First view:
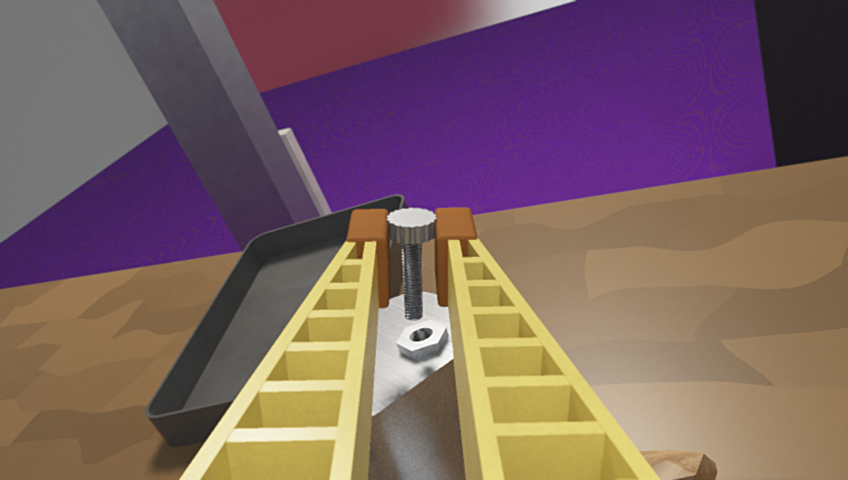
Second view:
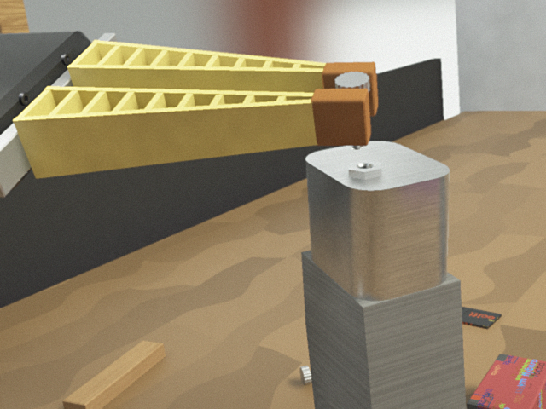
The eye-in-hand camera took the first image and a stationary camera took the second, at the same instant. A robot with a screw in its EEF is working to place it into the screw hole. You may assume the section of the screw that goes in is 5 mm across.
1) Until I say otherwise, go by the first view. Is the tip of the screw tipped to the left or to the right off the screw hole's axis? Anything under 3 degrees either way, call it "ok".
left

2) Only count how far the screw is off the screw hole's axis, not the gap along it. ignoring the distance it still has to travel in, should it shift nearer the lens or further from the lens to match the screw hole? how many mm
further from the lens, 2.7 mm
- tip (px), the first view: (413, 316)
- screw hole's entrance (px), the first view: (421, 334)
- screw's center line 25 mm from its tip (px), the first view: (411, 227)
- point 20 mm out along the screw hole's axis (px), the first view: (400, 270)
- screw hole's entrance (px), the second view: (365, 166)
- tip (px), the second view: (357, 146)
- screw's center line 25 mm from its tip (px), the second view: (352, 86)
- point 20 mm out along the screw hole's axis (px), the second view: (363, 113)
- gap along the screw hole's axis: 7.5 mm
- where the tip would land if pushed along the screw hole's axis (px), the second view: (357, 165)
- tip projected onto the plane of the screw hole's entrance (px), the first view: (421, 340)
